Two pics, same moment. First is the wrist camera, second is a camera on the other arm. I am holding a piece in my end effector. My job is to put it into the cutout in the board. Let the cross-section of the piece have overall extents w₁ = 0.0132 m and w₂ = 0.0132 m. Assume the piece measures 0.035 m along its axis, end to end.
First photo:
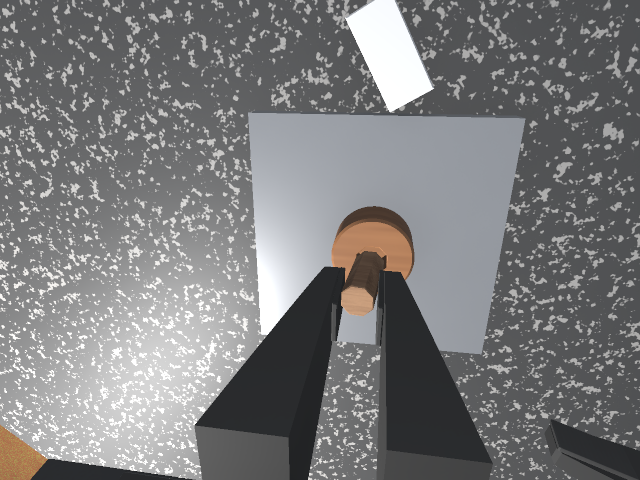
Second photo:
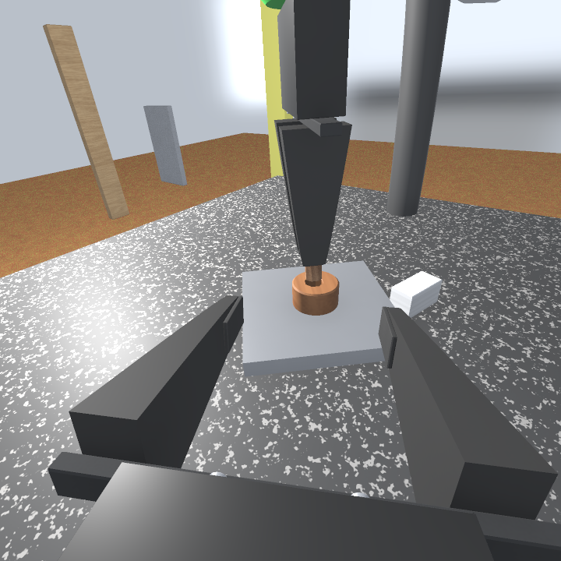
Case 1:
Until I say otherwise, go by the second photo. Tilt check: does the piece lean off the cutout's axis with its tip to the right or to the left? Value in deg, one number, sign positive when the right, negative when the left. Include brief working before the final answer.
Tip at (313, 278)
10 mm back along its center line: (313, 267)
If it were straight, that would be at (313, 267)
The difference has a component of 0.3 px to the left
At about 1.22 px/mm, that's 0.3 / 1.22 = 0.2 mm
Its back end leans asin(0.2 / 10) = 1° that way, so its tip points to the right
Answer: +1
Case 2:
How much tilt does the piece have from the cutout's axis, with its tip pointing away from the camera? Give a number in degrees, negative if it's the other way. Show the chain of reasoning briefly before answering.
If it were straight, the piece would be seen about 58° from end-on
It's seen about 64° from end-on
Its back end leans 64 - 58 = 6° further from the camera, so its tip points nearer to the camera
Answer: -6
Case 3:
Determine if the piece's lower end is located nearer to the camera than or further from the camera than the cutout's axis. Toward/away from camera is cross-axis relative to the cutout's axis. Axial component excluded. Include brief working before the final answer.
The second photo: tip at (313, 278), cutout at (313, 281)
The first photo: tip at (369, 264), cutout at (371, 261)
Let g be the gap along the axis, d the offset away from the second photo's camera, and s the offset to the right in the second photo
s ≈ -0.3 mm
In the second photo it looks 2.9 mm out along the axis: 0.85 g + 0.53 d = 2.9
In the first photo it looks -0.9 mm across the axis (right is positive): -0.99 d + 0.17 s = -0.9
Solving: g = 2.9 mm, d = 0.9 mm
Answer: Further
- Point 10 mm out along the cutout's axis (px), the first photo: (371, 270)
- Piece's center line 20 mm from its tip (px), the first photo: (363, 283)
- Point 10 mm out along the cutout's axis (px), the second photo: (313, 271)
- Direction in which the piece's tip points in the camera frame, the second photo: [0.07, 0.90, 0.44]
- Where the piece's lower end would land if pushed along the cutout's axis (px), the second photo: (313, 281)
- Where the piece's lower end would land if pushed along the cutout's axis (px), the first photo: (369, 261)
